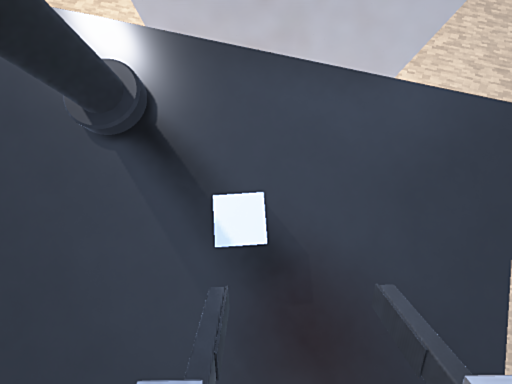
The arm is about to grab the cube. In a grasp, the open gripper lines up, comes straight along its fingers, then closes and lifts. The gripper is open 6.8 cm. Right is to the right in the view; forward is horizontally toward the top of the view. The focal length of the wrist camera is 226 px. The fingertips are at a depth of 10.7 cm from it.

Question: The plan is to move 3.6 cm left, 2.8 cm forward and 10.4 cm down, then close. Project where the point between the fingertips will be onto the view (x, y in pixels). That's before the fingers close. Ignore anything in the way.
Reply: (240, 230)

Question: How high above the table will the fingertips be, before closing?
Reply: 4.6 cm

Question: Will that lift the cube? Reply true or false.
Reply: true
